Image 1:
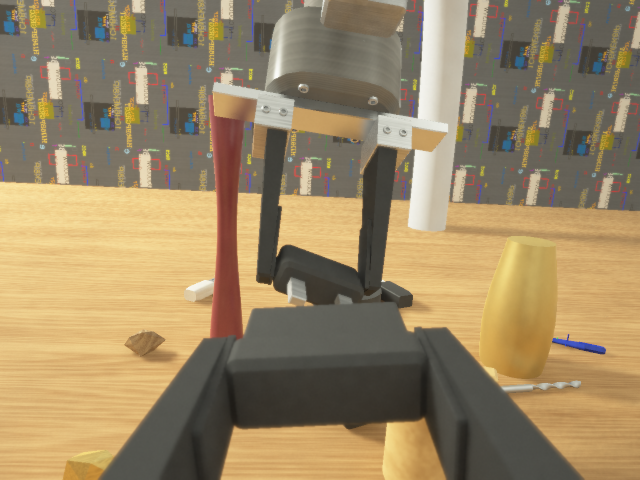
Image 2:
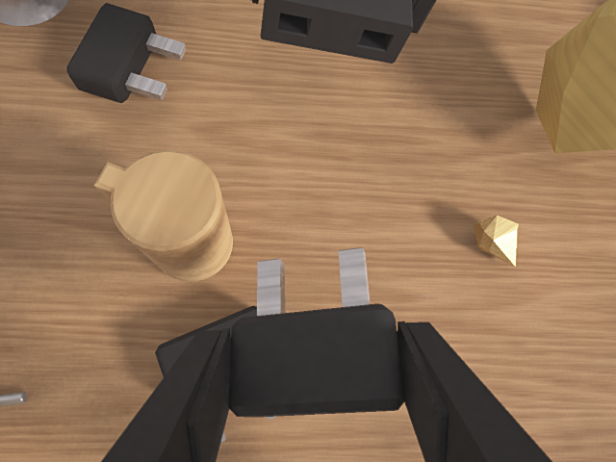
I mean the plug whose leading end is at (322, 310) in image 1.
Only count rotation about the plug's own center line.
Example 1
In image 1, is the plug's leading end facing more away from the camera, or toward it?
Toward

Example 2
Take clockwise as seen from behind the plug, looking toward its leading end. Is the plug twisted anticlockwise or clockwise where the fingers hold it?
Anticlockwise

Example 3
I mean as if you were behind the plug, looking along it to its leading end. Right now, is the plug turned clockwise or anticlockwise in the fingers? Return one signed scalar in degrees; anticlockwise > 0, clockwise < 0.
13.7

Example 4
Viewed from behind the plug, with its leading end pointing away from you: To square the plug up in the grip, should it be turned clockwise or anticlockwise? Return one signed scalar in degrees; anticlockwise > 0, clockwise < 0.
-13.7
